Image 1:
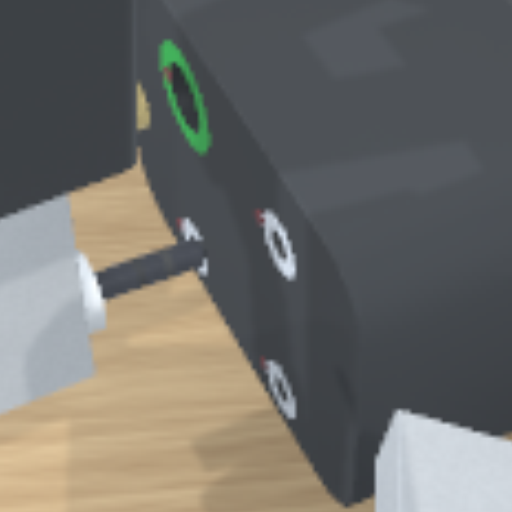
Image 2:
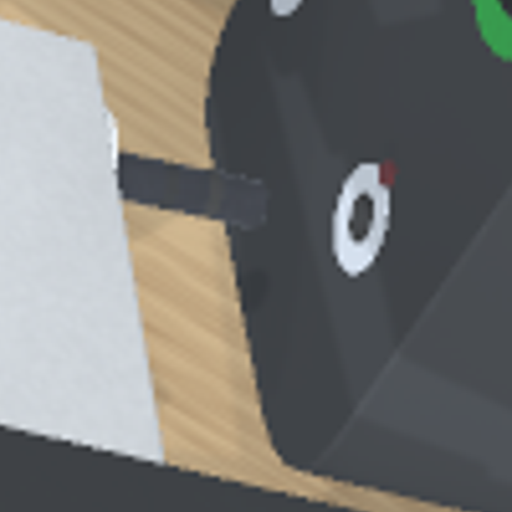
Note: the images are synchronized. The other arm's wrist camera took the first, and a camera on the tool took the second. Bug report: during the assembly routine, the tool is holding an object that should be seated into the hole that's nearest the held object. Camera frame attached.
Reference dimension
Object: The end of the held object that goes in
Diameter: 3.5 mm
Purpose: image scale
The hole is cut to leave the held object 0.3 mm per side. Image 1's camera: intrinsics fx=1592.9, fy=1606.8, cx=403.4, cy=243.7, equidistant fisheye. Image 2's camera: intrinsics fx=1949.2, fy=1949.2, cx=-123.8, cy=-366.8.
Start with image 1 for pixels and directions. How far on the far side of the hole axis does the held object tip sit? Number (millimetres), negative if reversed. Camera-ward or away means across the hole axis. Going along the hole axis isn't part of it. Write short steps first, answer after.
Image 1: tip at (201, 251), hole at (279, 244)
Image 2: tip at (262, 205), hole at (361, 217)
Let g be the gap along the axis, d the offset away from image 1's camera, and s the offset downward in image 1
s ≈ -2.6 mm
In image 1 it looks 8.6 mm out along the axis: 0.96 g + 0.28 d = 8.6
In image 2 it looks 1.0 mm across the axis (down is positive): -0.98 d + 0.2 s = 1.0
Solving: g = 9.4 mm, d = -1.6 mm
Answer: -1.6
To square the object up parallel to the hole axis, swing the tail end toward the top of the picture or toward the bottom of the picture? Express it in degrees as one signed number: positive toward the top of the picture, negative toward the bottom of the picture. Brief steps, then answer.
Tip at (201, 251)
10 mm back along its center line: (122, 278)
If it were straight, that would be at (123, 281)
The difference has a component of 3.3 px toward the top of the picture
At about 8.82 px/mm, that's 3.3 / 8.82 = 0.4 mm
Its tail end leans asin(0.4 / 10) = 2° that way, so its tip points toward the bottom of the picture
Answer: -2
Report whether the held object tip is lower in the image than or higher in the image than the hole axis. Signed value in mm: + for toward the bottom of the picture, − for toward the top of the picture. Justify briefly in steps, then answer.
Tip at (201, 251), hole at (279, 244)
Gap along the axis ≈ 9.4 mm
Pushed straight in, it lands at (274, 222)
Its miss has a component of 22.1 px toward the top of the picture
Scale that way ≈ 8.53 px/mm
Offset = 22.1 / 8.53 = 2.6 mm
Answer: -2.6
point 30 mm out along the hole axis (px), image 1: (44, 337)
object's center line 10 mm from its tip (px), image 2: (141, 180)
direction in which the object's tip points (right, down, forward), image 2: [0.94, 0.25, 0.21]
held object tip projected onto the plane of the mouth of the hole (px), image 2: (375, 235)
